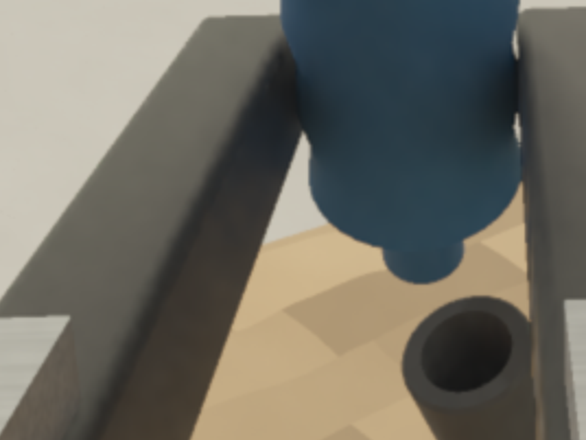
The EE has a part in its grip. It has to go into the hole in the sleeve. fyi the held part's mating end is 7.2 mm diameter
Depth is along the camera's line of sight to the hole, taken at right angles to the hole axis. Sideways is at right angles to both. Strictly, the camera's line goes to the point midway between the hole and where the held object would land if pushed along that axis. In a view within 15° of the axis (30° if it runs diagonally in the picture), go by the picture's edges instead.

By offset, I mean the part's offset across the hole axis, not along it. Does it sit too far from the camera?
Yes.
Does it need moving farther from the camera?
No.
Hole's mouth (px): (466, 350)
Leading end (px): (423, 253)
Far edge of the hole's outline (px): (449, 317)
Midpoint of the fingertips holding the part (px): (409, 74)
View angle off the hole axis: 37.0°
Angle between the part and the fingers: 63.4°
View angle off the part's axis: 38.9°
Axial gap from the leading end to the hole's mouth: 0.005 m
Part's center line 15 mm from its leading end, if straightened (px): (369, 143)
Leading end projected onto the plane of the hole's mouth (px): (439, 285)
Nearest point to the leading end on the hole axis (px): (450, 318)
